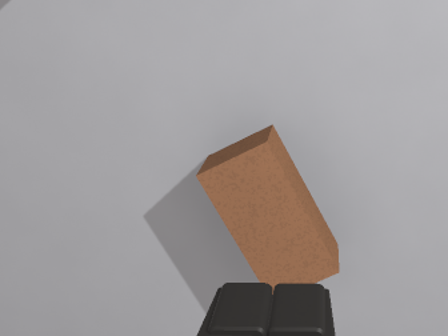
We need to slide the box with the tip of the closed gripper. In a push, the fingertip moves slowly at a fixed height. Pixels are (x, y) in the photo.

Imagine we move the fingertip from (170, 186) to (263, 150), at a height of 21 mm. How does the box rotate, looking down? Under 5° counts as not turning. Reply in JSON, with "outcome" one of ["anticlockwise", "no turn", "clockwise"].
{"outcome": "clockwise"}

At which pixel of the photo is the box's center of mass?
(272, 212)
